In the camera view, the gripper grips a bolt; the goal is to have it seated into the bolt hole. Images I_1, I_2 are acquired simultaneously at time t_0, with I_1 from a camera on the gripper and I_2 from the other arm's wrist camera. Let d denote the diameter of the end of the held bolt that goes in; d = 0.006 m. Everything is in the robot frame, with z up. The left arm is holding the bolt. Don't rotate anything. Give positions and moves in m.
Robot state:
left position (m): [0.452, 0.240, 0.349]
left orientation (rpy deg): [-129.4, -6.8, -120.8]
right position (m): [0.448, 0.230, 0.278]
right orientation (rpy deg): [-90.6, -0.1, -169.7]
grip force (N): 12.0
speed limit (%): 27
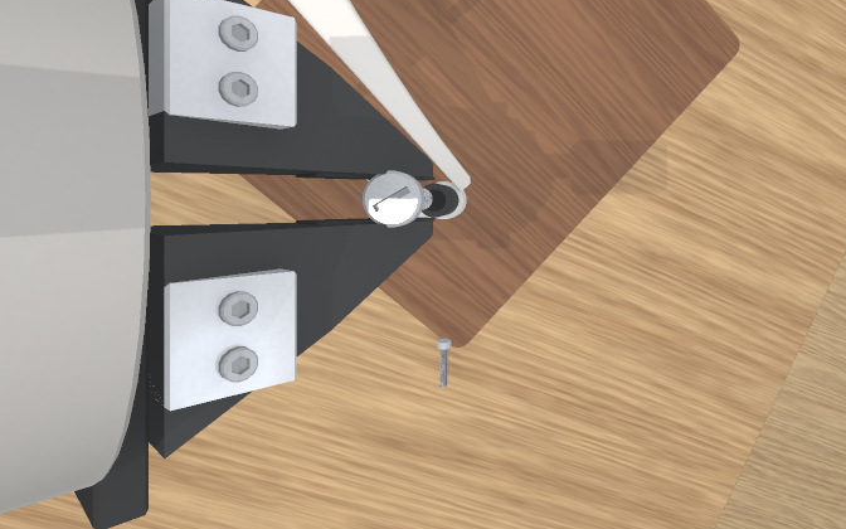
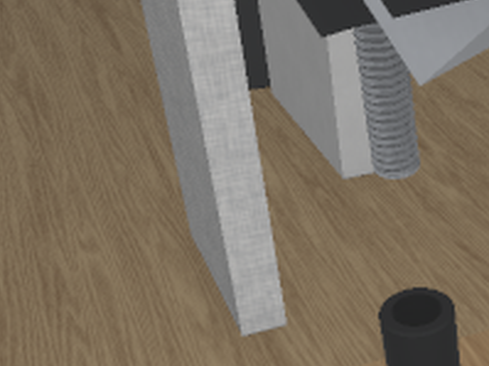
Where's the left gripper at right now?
[0.452, 0.240, 0.349]
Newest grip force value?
12.0 N
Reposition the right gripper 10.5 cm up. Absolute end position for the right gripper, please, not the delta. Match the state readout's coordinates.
[0.448, 0.230, 0.383]
